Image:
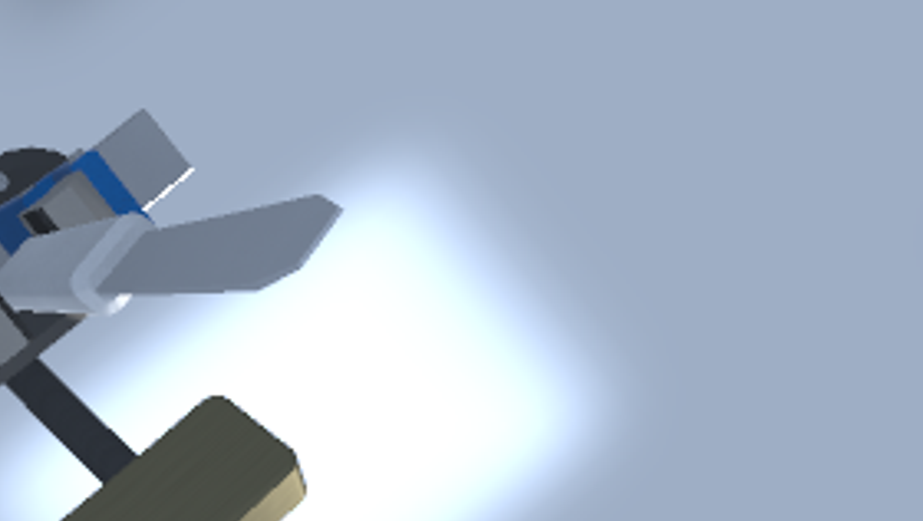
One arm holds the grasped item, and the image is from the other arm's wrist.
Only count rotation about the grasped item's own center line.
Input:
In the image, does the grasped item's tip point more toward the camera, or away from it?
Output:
toward
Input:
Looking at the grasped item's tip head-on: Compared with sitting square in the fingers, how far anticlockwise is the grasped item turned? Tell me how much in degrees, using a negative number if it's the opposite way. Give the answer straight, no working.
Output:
11
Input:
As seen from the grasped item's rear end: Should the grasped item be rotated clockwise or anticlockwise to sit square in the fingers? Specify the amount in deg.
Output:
11° anticlockwise
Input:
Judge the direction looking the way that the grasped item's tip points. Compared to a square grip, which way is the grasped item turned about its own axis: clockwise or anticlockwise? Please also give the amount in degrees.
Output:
11° clockwise
